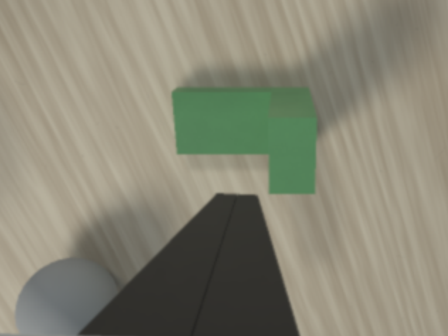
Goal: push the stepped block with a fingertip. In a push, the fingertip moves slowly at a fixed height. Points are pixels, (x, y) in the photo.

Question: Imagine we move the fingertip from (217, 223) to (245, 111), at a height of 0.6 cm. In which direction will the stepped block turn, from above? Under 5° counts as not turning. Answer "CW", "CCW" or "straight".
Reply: CW
